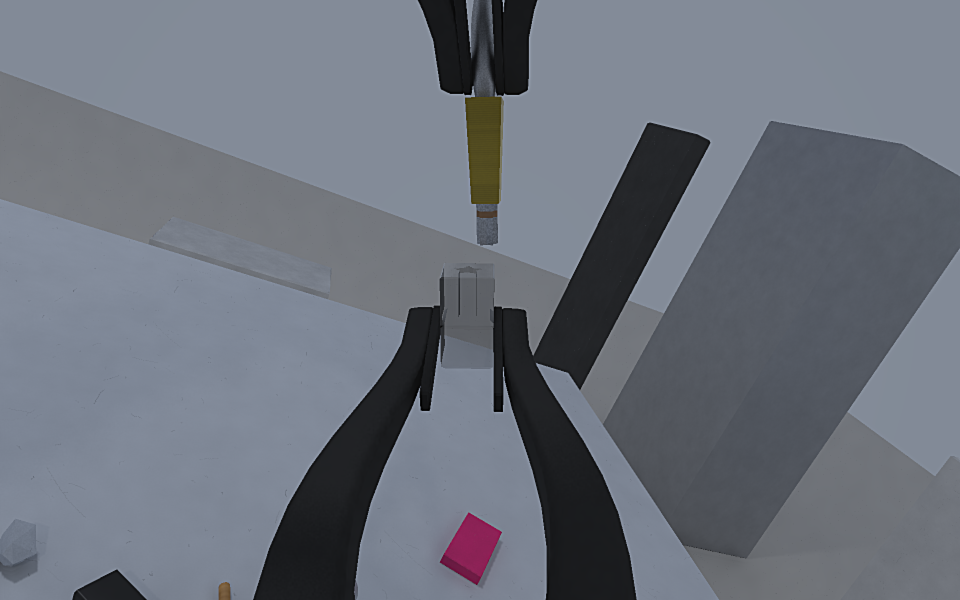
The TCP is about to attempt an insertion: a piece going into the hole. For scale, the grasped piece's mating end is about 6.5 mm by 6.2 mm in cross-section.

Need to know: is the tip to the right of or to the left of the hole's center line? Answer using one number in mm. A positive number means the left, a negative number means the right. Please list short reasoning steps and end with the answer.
Tip at [487, 244], hole at [468, 269]
Gap along the axis ≈ 2.8 mm
Pushed straight in, it lands at [487, 253]
Its miss has a component of 18.8 px to the right
Scale that way ≈ 3.41 px/mm
Offset = 18.8 / 3.41 = 5.5 mm
=> -5.5
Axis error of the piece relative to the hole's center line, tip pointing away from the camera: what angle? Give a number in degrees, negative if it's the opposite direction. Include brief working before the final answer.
If it were straight, the piece would be seen about 76° from end-on
It's seen about 82° from end-on
Its back end leans 82 - 76 = 6° further from the camera, so its tip points nearer to the camera
=> -6
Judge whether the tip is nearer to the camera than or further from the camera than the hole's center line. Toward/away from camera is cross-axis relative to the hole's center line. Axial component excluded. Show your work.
Tip at [487, 244], hole at [468, 269]
Gap along the axis ≈ 2.8 mm
Pushed straight in, it lands at [487, 253]
Its miss has a component of 16.9 px further from the camera
Scale that way ≈ 0.9 px/mm
Offset = 16.9 / 0.9 = 18.8 mm
=> further
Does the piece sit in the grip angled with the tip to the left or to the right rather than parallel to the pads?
right
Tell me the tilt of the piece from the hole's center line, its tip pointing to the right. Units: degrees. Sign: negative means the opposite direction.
+1
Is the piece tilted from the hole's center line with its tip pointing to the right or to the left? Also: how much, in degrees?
1° right
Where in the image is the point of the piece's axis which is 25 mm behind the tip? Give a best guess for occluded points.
[485, 160]
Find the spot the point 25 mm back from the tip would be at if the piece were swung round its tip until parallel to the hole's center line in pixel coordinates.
[488, 160]
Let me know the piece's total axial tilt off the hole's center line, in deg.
6
